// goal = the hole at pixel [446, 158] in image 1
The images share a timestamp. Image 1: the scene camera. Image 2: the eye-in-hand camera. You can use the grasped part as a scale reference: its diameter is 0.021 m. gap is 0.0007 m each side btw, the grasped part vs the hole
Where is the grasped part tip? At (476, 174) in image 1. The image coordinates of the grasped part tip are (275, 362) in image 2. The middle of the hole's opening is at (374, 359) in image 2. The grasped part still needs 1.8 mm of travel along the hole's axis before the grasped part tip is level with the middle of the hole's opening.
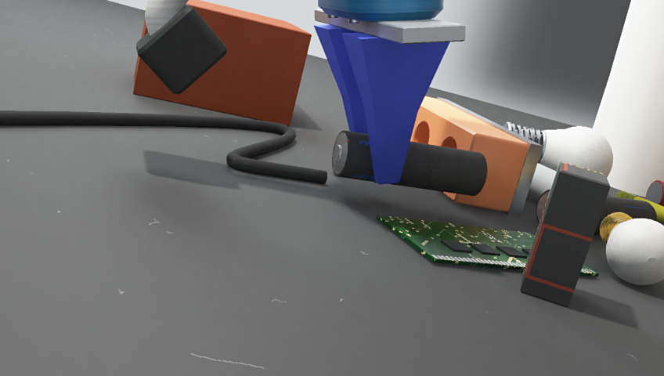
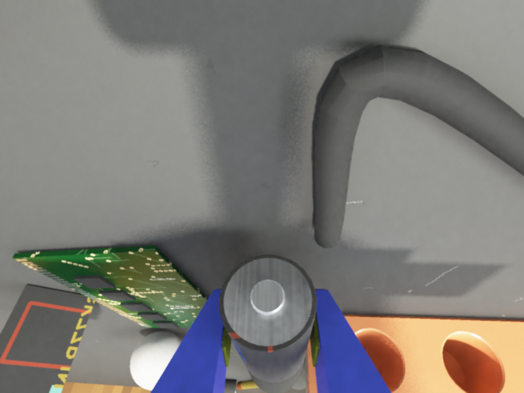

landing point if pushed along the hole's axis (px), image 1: (479, 174)
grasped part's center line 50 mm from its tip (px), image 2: (270, 325)
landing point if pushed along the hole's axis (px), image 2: (275, 363)
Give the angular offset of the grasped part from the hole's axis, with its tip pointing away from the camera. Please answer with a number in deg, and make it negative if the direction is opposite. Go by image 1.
2
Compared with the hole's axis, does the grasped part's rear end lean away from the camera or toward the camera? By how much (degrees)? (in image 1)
toward, 2 deg
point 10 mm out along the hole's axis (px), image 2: (382, 355)
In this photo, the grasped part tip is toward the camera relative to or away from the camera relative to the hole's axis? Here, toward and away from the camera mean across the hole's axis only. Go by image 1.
toward
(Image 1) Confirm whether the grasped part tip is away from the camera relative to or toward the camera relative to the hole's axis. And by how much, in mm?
toward, 39.5 mm
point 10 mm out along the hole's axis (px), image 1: (429, 155)
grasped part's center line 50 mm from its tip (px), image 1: (380, 159)
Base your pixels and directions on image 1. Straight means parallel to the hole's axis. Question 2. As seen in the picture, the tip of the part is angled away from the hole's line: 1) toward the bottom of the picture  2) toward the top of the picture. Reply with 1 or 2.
2
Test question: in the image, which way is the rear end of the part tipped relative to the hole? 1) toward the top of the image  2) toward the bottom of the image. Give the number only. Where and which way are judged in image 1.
2
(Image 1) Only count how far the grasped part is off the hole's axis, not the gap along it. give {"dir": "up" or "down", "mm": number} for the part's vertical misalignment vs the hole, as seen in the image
{"dir": "down", "mm": 4.8}
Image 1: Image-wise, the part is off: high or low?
Low
